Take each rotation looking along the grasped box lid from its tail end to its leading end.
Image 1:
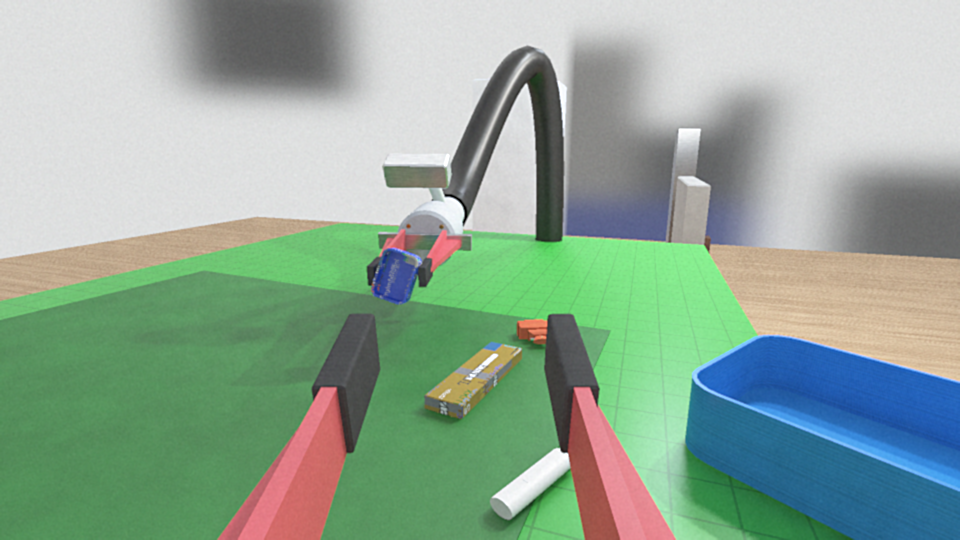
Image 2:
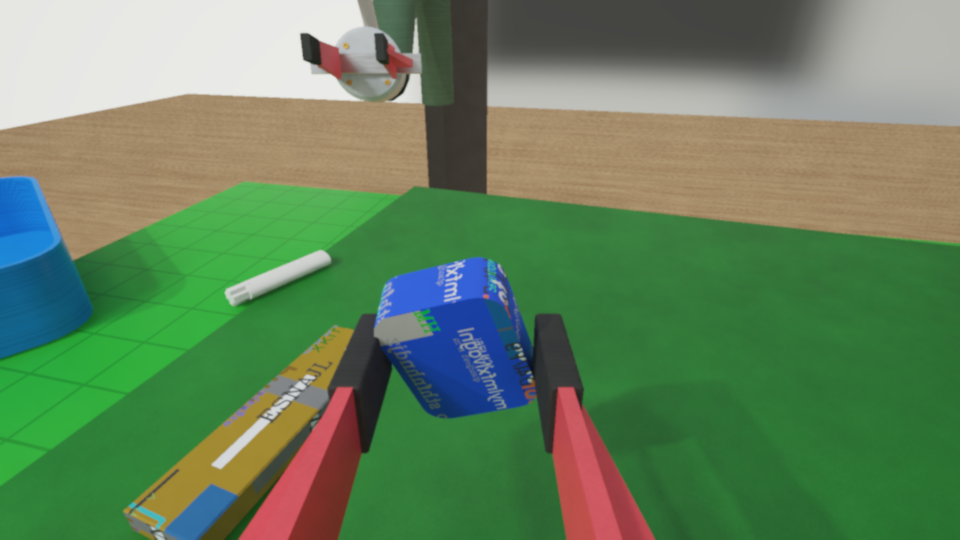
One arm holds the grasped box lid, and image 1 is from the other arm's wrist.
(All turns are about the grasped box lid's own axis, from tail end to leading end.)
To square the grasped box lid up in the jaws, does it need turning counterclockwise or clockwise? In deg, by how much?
17° clockwise
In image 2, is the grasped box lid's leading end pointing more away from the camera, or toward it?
Away
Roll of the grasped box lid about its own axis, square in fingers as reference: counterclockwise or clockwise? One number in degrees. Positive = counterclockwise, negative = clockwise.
+17
